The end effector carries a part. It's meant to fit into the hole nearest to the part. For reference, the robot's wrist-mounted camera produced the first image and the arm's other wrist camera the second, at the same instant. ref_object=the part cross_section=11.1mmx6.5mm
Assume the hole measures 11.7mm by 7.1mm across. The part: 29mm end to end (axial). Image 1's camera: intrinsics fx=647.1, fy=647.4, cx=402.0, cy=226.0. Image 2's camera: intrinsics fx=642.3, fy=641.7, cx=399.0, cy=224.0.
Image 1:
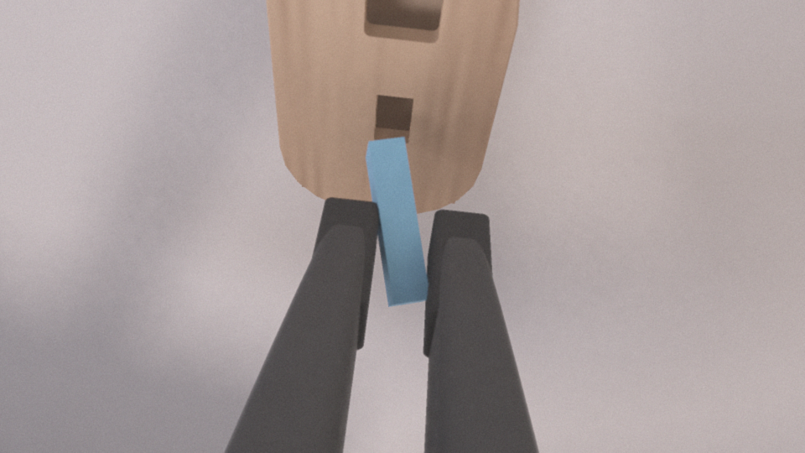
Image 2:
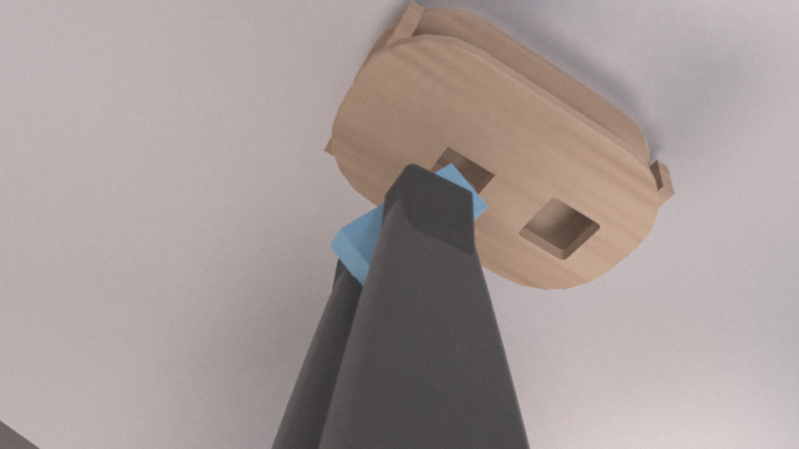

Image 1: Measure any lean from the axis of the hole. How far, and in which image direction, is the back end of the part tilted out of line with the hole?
16° to the right
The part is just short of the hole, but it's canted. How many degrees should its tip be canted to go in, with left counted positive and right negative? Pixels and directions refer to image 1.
-16°
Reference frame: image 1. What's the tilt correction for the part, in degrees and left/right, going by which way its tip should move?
16° right
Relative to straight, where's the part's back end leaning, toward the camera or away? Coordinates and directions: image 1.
It's leaning away from the camera.
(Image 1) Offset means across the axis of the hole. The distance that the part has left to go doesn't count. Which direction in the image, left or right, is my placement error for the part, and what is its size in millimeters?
Left, 1.0 mm
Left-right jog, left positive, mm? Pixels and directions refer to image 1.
-1.0 mm
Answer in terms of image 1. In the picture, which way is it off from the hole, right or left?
left
